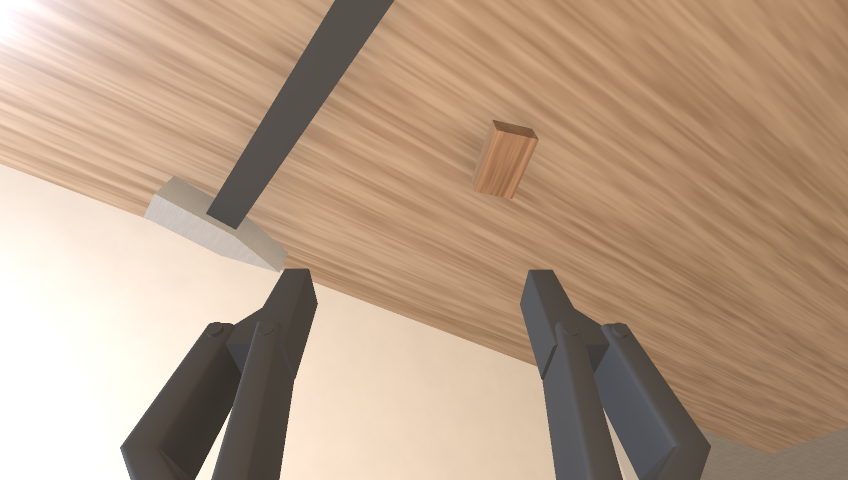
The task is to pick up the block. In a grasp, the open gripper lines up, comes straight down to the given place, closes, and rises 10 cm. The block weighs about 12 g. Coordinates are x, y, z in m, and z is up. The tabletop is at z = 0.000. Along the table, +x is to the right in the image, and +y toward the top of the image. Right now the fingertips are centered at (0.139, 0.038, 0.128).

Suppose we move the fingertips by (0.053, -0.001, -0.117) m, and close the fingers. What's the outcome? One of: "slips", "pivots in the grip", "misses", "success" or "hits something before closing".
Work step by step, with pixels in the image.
Open fingertips: (441, 152) and (567, 153)
Their height above the table: 0.011 m
Way in: clear.
The fingers overlap it by 0.006 m from their tips.
Width at the pads: 0.030 m
Once gripped, the pads press on it head-on.
Weight: about 12 g
Center of mass: (502, 160), 0.007 m horizontally from the middle of where it's gripped
The pads can hold that.
Answer: success

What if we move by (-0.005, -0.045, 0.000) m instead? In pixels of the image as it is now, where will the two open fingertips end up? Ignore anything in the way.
(321, 357) and (495, 357)

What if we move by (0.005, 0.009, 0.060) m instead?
(267, 446) and (606, 445)

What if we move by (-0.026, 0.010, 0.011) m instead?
(222, 289) and (459, 290)

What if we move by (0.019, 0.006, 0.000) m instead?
(362, 276) and (577, 276)

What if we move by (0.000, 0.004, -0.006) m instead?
(315, 269) and (522, 270)

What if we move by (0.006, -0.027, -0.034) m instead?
(351, 275) and (511, 276)

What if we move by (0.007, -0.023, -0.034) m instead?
(352, 268) and (514, 269)

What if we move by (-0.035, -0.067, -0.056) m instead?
(297, 297) and (427, 298)
